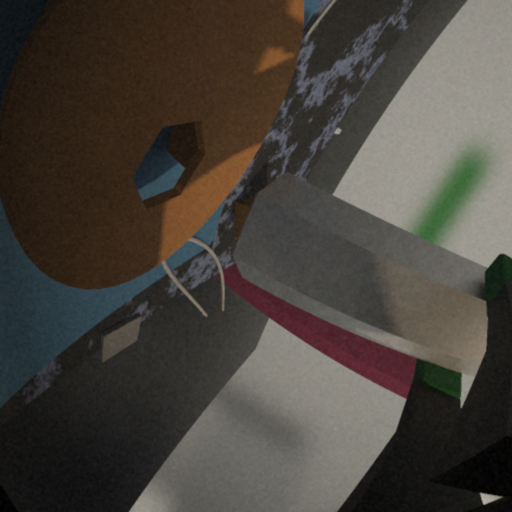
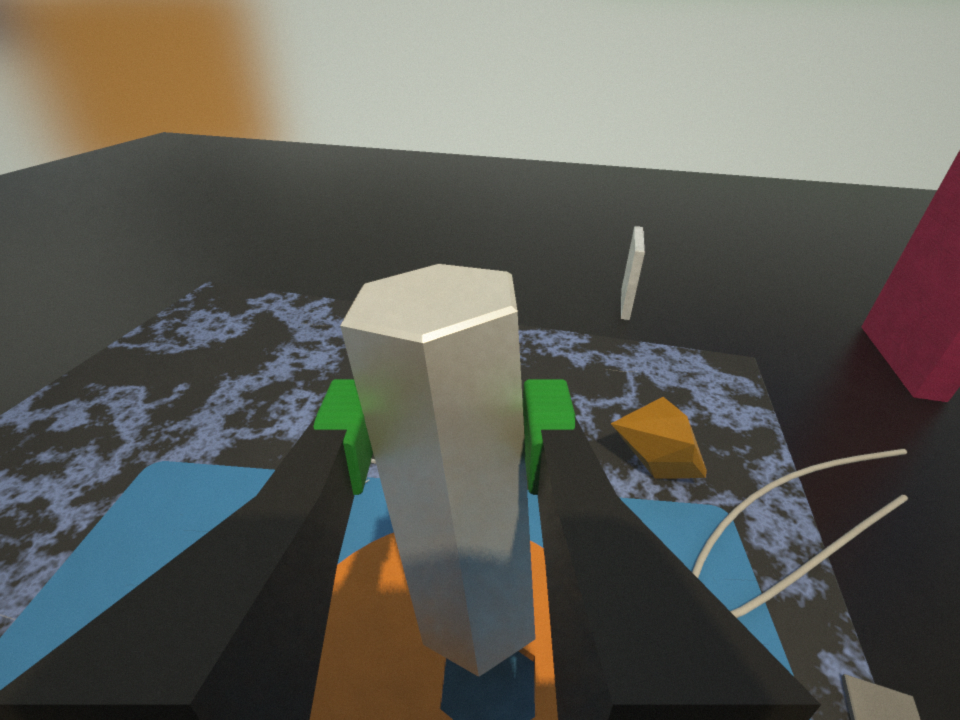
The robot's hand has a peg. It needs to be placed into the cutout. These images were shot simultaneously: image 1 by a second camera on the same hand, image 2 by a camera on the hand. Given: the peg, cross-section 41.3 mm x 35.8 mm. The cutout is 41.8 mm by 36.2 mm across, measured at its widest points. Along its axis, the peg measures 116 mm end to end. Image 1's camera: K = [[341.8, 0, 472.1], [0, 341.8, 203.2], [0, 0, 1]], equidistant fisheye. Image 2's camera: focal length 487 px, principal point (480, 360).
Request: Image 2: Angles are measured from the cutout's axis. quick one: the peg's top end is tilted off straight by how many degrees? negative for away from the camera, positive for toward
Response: -5°

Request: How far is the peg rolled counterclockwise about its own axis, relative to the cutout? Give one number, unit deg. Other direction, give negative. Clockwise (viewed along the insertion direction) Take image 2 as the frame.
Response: 4

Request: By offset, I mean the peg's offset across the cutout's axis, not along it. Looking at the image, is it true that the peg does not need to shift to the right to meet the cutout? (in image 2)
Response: No

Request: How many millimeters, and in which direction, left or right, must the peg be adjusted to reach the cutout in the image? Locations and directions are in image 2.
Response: 4.5 mm, right

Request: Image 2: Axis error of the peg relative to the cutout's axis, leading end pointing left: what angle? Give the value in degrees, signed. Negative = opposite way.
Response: -6

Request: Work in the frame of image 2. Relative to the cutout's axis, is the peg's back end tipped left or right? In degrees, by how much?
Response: left, 6°

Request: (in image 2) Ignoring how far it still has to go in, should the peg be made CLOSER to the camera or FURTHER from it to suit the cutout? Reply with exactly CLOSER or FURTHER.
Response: CLOSER

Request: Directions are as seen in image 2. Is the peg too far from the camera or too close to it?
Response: Too far from the camera, by 2.1 mm.

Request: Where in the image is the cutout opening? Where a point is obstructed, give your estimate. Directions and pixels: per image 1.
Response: (171, 164)

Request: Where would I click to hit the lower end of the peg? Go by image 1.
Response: (260, 224)

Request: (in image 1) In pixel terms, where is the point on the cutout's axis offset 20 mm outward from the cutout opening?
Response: (202, 193)

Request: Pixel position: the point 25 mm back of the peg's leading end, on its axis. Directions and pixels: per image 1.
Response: (321, 255)

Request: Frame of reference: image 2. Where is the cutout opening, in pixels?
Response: (489, 681)

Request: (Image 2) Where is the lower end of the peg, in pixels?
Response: (479, 613)

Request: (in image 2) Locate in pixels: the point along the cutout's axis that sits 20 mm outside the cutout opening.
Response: (490, 657)

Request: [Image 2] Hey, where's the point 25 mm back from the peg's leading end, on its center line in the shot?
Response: (472, 564)

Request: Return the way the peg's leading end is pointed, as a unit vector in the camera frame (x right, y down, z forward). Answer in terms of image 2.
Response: [0.09, 0.86, 0.50]

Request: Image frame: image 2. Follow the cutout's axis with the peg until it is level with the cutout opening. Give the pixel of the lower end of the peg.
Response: (477, 674)

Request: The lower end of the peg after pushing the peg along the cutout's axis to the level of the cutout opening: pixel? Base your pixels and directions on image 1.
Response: (177, 153)

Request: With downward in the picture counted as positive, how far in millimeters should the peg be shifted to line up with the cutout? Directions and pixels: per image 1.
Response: +4.8 mm

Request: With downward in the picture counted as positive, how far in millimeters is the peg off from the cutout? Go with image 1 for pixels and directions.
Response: -4.8 mm

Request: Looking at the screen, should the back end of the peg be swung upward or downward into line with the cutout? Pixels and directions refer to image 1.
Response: downward
